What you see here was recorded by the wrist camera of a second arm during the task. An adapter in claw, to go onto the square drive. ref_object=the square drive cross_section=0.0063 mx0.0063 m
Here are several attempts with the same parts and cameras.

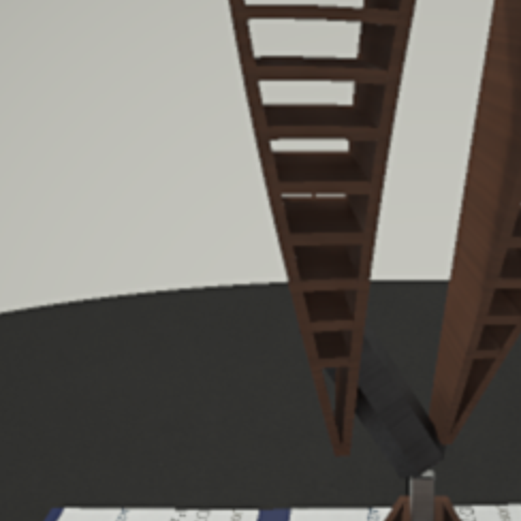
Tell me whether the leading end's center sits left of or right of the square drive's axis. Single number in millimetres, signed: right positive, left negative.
0
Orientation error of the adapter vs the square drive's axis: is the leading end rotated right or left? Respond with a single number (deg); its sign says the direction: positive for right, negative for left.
31
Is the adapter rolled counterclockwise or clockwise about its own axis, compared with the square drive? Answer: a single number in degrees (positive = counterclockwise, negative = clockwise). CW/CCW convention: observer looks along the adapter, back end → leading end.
20
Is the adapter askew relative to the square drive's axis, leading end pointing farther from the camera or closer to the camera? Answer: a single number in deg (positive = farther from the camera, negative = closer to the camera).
10
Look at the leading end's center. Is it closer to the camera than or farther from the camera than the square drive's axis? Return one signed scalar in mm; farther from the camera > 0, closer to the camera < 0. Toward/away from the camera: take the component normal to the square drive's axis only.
-3
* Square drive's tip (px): (423, 473)
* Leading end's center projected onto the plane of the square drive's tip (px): (424, 476)

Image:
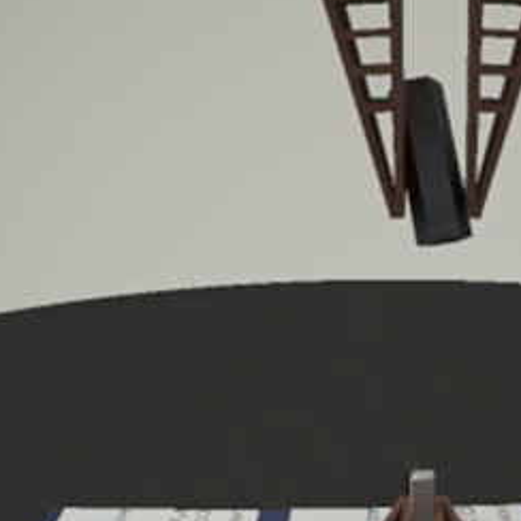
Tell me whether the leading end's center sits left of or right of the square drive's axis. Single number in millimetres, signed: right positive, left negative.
6
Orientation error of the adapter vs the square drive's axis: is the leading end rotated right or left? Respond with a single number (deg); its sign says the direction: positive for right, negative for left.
10
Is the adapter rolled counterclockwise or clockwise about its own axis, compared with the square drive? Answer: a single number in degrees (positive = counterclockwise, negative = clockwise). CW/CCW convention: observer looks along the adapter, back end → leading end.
0
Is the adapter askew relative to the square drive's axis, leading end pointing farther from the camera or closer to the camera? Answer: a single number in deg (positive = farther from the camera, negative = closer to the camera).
0
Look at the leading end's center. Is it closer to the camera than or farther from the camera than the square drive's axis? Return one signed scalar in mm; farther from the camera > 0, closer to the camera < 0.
5
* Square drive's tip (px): (423, 473)
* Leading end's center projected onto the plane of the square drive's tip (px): (444, 468)

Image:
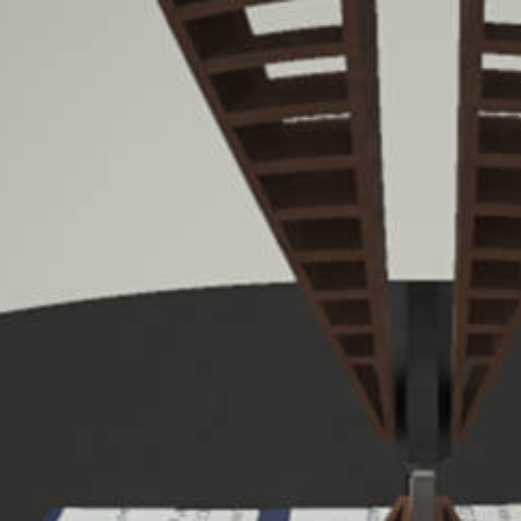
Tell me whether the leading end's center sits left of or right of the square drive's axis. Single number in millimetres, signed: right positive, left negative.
0
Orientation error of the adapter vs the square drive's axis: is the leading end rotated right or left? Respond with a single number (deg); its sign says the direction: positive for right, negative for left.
0
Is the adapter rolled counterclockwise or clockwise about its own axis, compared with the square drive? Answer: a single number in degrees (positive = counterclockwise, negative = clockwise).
0
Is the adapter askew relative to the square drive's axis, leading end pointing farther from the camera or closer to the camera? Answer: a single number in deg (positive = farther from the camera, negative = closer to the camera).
0
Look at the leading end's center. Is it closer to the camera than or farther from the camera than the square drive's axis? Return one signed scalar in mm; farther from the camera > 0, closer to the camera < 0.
0
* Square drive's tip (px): (423, 473)
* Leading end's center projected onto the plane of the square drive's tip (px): (423, 473)

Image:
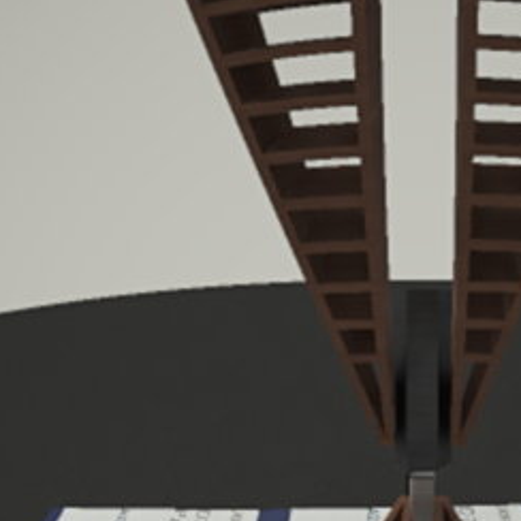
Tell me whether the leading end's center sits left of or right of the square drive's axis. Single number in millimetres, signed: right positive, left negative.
0
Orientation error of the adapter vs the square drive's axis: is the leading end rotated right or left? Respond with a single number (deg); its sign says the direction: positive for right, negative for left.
0
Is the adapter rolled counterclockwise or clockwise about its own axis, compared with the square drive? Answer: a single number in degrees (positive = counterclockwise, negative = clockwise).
0
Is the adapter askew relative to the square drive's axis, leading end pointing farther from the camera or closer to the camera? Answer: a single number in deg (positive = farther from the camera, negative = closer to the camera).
0
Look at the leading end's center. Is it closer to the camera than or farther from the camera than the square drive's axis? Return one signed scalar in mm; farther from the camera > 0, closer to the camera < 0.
0
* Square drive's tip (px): (423, 473)
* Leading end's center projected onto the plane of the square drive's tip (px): (423, 473)

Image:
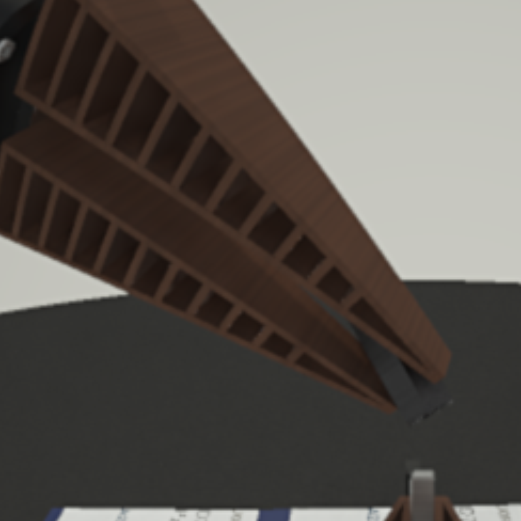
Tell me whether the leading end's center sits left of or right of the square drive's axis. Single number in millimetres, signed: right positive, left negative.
2
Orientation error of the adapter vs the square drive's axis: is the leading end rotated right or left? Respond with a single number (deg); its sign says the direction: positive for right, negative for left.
30
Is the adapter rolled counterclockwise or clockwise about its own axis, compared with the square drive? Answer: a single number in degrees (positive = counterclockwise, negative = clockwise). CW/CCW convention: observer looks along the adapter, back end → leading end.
-30
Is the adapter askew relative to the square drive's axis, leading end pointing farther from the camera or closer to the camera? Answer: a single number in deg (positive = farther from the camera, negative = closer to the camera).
-13
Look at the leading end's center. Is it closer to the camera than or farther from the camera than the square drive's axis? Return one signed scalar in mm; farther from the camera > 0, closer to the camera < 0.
-1
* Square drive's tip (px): (423, 473)
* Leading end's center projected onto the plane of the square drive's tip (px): (431, 473)
